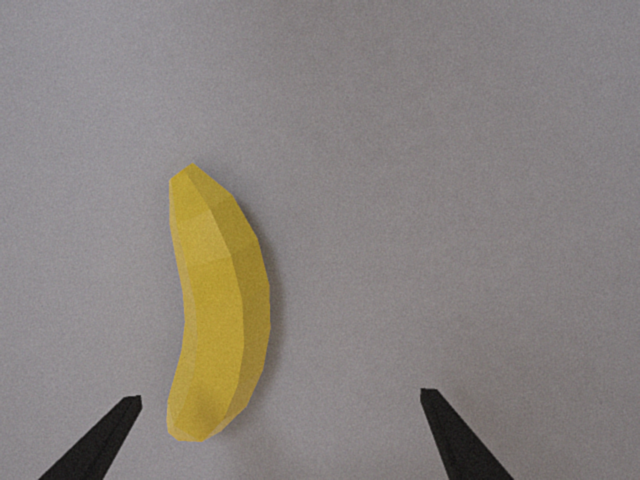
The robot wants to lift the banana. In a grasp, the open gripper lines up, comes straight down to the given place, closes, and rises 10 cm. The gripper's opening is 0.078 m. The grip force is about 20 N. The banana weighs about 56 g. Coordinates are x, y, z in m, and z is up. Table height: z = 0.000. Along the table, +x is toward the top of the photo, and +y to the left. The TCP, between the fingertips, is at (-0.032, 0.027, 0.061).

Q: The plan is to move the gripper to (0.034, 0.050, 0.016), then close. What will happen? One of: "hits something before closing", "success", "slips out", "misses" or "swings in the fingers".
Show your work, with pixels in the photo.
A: Open fingertips: (98, 147) and (332, 143)
Their height above the table: 0.016 m
Way in: clear.
Between the pads: nothing. They close 0.013 m to the side of it.
Answer: misses

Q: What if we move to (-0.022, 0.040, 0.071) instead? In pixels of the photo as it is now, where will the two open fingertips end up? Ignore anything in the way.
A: (72, 393) and (379, 385)

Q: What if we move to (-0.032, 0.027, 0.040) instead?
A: (164, 361) and (405, 355)

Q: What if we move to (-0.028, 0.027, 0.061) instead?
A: (140, 389) and (420, 382)

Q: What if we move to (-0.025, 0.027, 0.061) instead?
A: (139, 380) and (421, 373)

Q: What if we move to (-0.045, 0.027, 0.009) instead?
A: (191, 349) and (388, 345)
